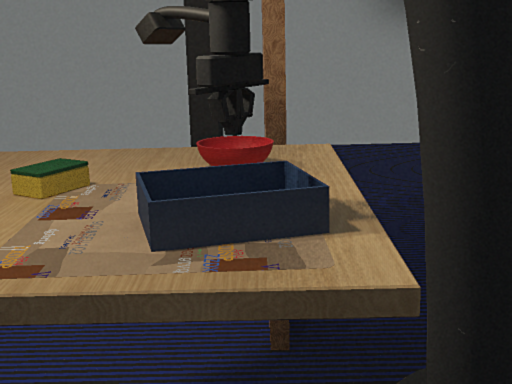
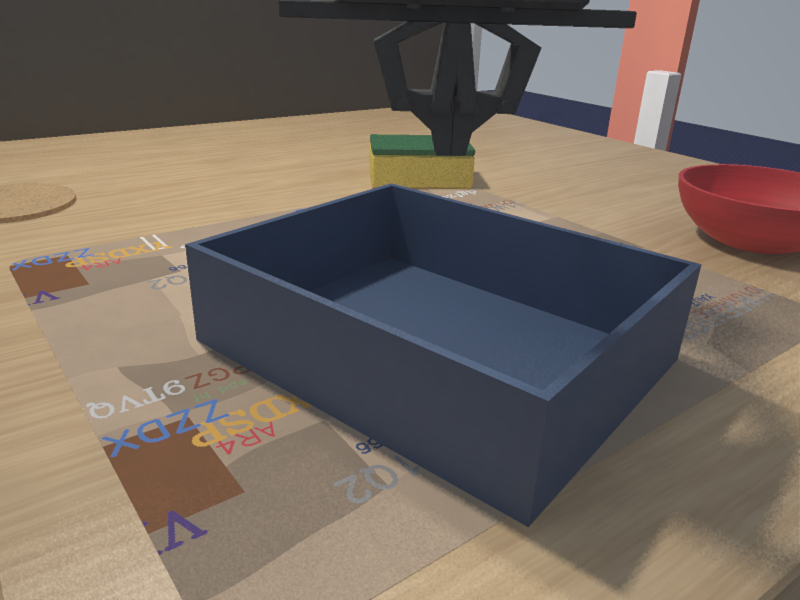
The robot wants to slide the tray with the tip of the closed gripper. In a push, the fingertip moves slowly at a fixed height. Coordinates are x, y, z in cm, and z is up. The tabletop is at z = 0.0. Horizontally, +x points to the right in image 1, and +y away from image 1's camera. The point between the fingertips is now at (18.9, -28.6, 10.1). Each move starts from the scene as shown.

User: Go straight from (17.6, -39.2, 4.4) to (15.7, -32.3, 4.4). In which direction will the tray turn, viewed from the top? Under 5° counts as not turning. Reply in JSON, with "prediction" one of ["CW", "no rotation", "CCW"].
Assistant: {"prediction": "CW"}

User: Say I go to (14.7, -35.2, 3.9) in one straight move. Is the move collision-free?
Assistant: No.

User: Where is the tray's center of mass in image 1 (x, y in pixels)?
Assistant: (227, 208)

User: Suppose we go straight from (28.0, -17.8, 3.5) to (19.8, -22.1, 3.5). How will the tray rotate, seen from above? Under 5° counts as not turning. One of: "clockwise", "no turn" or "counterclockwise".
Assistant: counterclockwise

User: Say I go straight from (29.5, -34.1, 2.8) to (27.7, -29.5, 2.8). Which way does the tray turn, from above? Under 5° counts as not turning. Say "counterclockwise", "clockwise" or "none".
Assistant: counterclockwise

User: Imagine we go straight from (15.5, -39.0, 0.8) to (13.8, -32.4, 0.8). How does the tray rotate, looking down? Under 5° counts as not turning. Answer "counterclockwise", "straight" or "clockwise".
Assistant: clockwise

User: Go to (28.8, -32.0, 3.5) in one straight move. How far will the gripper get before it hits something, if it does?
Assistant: About 10.1 cm

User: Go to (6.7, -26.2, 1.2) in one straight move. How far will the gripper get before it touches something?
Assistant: About 10.8 cm
